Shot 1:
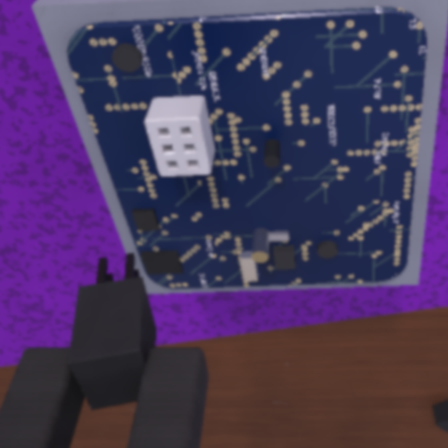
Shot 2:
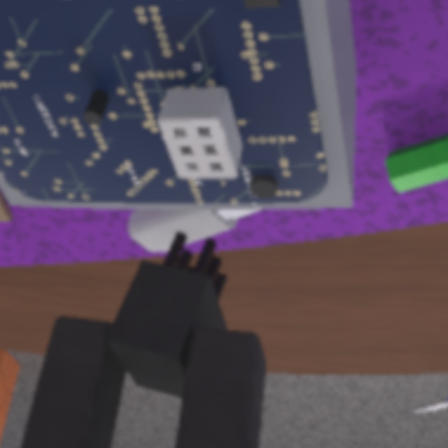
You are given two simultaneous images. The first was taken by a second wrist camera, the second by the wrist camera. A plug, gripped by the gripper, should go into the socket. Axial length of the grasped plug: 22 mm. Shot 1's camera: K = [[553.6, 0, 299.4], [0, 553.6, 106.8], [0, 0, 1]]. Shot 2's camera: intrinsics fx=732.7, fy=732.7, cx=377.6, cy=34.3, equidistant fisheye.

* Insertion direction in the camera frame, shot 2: [0.00, -0.63, 0.77]
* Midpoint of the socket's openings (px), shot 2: (198, 150)
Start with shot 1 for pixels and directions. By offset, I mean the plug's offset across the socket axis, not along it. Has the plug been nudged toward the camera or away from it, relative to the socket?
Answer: Away from it
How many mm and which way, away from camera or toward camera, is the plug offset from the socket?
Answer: 9.3 mm away from the camera.
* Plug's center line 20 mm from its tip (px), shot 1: (115, 369)
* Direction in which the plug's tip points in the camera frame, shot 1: [-0.19, -0.59, 0.79]
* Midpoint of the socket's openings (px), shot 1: (178, 148)
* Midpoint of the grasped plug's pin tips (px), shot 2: (202, 255)
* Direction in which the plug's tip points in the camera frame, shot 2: [0.19, -0.62, 0.76]
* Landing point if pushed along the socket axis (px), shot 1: (153, 171)
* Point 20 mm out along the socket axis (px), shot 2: (180, 233)
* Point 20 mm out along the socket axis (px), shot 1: (161, 213)
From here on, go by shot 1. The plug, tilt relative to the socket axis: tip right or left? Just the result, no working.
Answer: Left
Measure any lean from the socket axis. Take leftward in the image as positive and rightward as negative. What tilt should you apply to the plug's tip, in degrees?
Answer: -10.6°
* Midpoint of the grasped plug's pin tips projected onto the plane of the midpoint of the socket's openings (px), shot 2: (227, 125)
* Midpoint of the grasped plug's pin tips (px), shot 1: (122, 273)
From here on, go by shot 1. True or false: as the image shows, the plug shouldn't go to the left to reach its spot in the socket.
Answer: True
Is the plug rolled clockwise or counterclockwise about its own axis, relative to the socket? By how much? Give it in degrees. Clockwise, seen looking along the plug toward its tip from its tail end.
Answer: Clockwise, 3.4°
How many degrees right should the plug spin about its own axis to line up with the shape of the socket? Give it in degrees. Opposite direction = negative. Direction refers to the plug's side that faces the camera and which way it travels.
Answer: -3.4
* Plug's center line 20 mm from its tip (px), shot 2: (159, 361)
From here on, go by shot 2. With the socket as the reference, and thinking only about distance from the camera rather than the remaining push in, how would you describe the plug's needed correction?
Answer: Further from the camera
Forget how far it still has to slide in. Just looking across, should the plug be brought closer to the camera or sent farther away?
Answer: farther away
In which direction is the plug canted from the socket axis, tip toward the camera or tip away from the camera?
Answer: Toward
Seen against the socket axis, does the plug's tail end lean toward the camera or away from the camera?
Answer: Away
